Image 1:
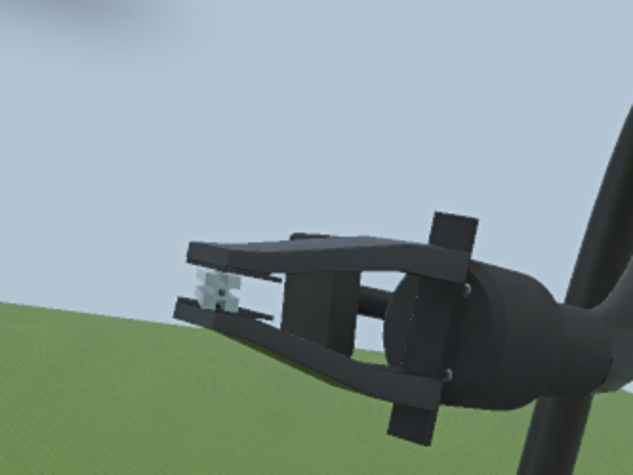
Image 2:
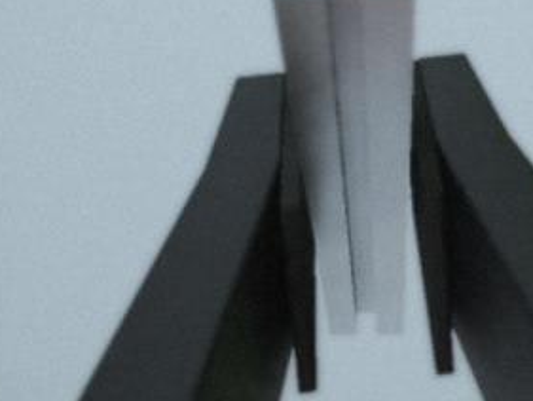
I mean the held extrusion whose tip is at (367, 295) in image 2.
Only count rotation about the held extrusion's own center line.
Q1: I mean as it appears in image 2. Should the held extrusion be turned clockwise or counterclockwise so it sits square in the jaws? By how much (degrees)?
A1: counterclockwise, 6 degrees
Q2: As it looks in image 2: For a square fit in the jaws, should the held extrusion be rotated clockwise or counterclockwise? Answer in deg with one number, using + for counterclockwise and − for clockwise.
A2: 6
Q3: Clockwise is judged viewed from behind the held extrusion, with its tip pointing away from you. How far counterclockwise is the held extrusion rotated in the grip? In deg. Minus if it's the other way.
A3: -6
